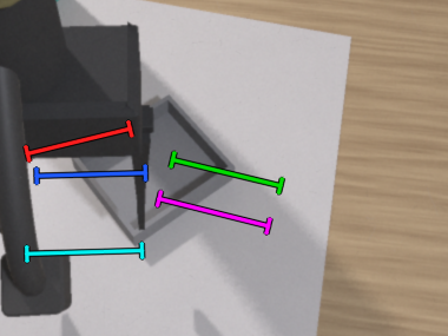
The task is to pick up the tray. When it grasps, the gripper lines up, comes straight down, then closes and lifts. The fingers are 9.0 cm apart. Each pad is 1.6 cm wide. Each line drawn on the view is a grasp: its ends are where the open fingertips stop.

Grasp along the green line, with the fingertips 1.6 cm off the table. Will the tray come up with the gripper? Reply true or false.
true
